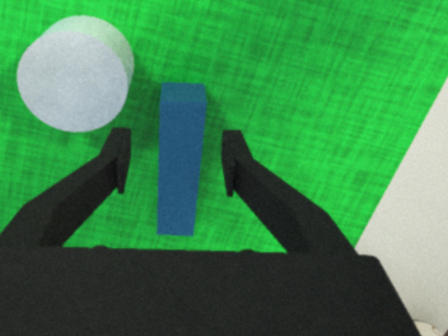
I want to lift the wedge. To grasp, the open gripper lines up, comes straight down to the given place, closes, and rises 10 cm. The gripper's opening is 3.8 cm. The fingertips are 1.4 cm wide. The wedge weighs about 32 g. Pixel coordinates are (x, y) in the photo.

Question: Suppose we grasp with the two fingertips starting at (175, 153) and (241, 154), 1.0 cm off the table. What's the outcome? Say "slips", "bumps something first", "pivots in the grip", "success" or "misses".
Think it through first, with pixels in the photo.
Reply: Way in: a finger hits the wedge at (170, 149).
Answer: bumps something first
